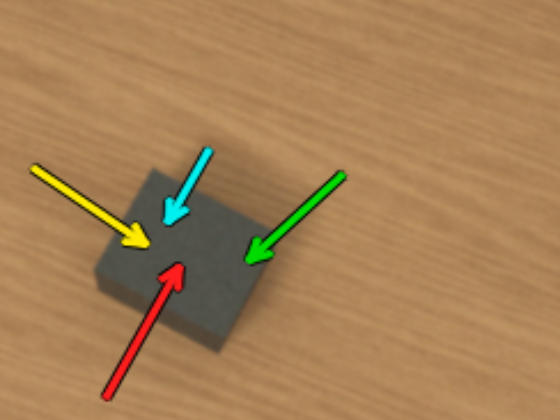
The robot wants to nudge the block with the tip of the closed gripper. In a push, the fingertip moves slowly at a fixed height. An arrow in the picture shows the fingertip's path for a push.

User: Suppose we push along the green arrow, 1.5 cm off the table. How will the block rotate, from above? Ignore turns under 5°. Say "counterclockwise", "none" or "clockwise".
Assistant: clockwise
